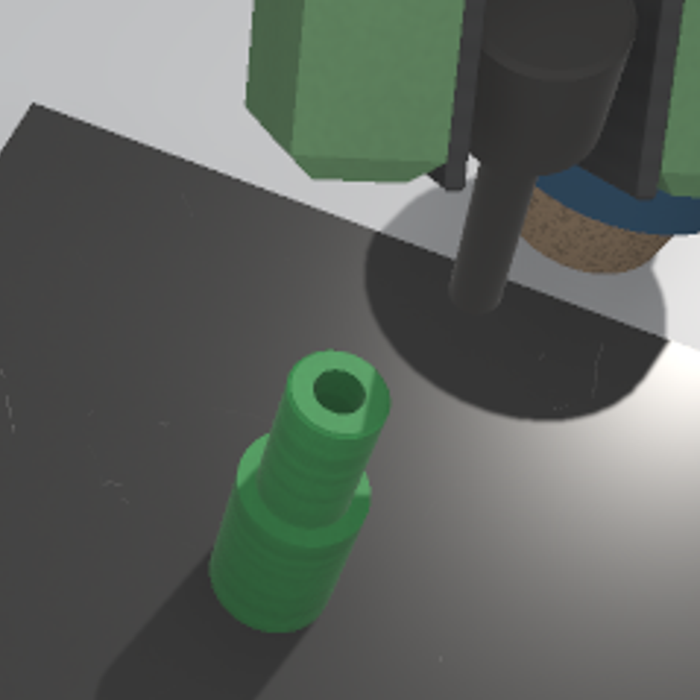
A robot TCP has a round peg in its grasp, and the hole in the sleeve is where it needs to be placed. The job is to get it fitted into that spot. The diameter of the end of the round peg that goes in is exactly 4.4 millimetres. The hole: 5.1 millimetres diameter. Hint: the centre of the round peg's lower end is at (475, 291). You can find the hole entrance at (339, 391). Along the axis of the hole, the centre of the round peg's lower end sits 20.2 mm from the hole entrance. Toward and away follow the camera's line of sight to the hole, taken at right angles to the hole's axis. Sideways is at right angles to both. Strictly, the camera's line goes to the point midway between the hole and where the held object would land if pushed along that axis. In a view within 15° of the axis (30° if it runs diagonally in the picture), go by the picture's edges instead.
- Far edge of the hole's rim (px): (348, 372)
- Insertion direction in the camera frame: [-0.08, 0.65, 0.75]
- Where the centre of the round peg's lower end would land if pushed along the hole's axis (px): (417, 418)
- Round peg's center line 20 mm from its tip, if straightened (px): (546, 134)
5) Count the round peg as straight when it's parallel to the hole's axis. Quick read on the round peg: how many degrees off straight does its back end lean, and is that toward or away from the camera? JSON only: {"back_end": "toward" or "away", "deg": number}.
{"back_end": "toward", "deg": 12}
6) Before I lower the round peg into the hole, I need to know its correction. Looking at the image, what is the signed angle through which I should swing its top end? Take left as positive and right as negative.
-5°
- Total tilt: 13 degrees
